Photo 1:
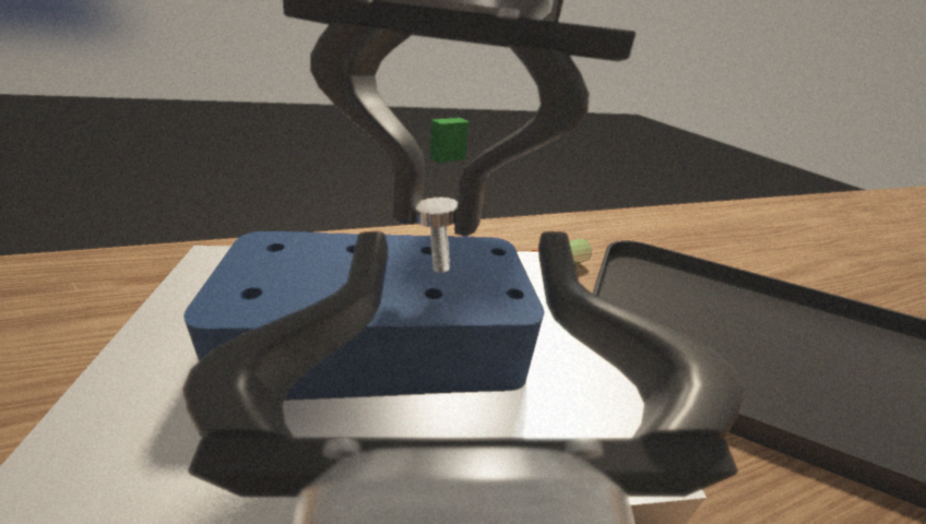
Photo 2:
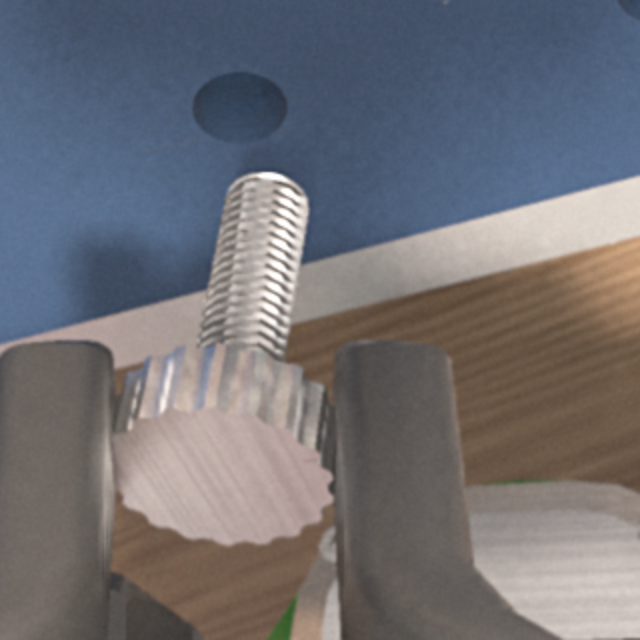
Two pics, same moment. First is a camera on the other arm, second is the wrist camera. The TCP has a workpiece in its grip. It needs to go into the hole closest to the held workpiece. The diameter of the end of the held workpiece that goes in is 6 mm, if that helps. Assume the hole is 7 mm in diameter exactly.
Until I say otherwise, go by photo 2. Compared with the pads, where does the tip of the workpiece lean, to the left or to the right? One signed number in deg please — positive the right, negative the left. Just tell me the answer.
8
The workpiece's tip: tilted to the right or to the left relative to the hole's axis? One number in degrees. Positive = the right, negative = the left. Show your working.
Tip at (267, 200)
20 mm back along its center line: (227, 426)
If it were straight, that would be at (272, 429)
The difference has a component of 44.5 px to the left
At about 15.84 px/mm, that's 44.5 / 15.84 = 2.8 mm
Its back end leans asin(2.8 / 20) = 8° that way, so its tip points to the right
Answer: 8
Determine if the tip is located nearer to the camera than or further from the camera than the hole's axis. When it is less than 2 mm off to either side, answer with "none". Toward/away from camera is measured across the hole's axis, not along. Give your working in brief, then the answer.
Photo 2: tip at (267, 200), hole at (239, 108)
Photo 1: tip at (441, 268), hole at (433, 293)
Let g be the gap along the axis, d the offset away from photo 2's camera, and s the offset to the right in photo 2
s ≈ 1.9 mm
In photo 2 it looks 6.3 mm out along the axis: 0.68 g + 0.74 d - 0.01 s = 6.3
In photo 1 it looks 9.1 mm out along the axis: 0.8 g - 0.58 d - 0.14 s = 9.1
Solving: g = 10.7 mm, d = -1.3 mm
Answer: none
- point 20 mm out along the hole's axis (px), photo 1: (437, 247)
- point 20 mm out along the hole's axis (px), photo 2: (241, 313)
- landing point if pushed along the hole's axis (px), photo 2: (265, 94)
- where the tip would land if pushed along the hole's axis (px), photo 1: (439, 292)
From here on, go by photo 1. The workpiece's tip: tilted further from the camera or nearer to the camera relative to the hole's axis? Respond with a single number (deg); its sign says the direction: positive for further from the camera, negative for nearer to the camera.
-2
